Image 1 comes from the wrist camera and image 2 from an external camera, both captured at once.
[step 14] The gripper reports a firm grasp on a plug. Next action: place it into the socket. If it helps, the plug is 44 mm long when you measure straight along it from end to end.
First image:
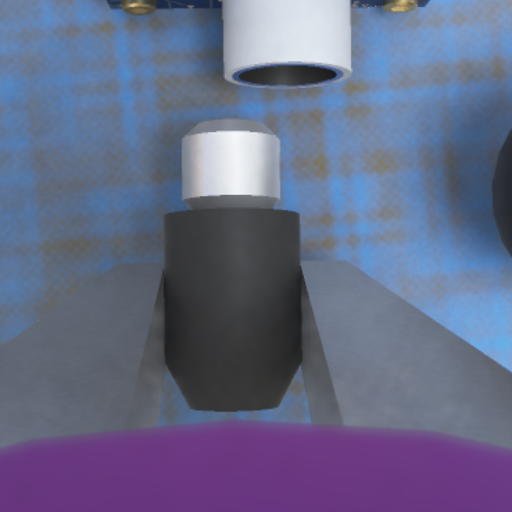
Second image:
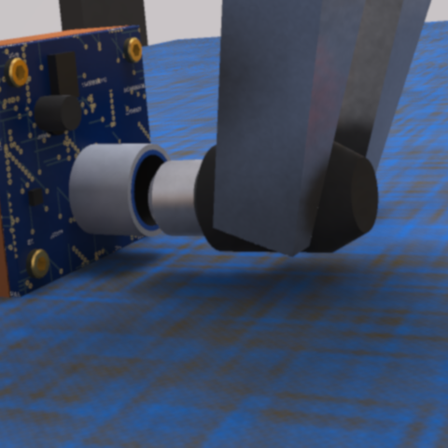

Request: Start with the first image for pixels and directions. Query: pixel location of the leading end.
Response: [230, 125]
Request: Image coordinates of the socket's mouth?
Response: [287, 75]
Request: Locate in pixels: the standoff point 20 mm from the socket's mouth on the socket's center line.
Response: [289, 203]
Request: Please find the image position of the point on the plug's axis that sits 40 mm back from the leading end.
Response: [234, 383]
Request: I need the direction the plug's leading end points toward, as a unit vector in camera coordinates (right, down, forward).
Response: [-0.02, -1.00, 0.04]
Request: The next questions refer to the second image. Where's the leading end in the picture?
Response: [162, 198]
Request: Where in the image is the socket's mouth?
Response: [152, 190]
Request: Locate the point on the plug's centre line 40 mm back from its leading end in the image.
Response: [346, 195]
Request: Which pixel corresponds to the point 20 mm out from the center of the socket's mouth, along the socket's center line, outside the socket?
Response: [235, 191]
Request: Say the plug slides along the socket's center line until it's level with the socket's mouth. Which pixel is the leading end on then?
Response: [130, 197]
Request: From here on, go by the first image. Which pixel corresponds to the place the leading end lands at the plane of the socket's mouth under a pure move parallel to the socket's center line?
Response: [229, 75]
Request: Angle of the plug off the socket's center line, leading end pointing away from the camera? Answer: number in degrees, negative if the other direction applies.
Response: +2
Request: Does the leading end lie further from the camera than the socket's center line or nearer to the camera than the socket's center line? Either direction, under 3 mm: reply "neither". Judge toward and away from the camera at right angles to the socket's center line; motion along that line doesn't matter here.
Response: neither
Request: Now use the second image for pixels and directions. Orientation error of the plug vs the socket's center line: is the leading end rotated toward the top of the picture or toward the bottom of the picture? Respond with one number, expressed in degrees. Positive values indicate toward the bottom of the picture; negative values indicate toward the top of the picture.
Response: +2
